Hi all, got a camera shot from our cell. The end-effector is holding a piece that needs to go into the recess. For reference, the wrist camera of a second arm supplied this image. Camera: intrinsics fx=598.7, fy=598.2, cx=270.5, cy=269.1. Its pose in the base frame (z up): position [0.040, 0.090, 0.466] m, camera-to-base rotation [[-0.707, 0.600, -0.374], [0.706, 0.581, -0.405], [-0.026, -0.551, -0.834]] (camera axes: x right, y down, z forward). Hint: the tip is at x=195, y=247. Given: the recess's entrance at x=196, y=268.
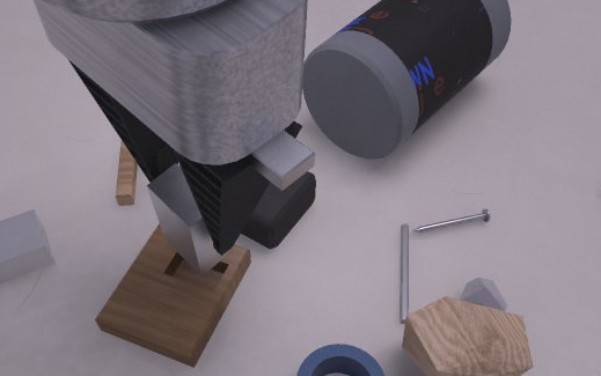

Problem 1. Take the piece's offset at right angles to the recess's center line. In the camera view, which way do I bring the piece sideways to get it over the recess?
To the left
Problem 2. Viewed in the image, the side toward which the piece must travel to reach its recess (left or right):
Left
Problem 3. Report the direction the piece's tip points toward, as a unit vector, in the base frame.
[-0.11, -0.16, -0.98]
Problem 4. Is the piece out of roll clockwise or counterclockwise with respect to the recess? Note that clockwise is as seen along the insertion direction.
clockwise
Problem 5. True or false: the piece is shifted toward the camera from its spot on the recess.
False
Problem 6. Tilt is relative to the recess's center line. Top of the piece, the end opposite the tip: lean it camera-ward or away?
Away
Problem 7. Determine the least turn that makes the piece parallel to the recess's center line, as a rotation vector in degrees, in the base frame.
[9, -6, 0]
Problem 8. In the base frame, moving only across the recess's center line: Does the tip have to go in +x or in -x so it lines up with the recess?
+x
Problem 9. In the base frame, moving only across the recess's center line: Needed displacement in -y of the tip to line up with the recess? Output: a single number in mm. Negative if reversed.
-1.6
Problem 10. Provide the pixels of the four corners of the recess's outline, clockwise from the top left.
x=179, y=247, x=229, y=264, x=213, y=291, x=163, y=273
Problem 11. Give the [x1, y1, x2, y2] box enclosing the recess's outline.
[163, 247, 229, 291]
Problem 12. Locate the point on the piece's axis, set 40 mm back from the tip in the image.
x=185, y=204
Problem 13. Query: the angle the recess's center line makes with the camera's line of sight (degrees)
35 degrees
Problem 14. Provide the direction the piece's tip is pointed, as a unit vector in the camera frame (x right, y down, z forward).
[-0.01, 0.38, 0.92]
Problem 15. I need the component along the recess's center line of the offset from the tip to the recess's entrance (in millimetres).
12.1 mm
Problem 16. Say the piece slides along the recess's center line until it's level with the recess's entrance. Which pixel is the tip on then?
x=199, y=262
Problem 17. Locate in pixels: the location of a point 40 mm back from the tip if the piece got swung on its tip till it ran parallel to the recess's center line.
x=182, y=188
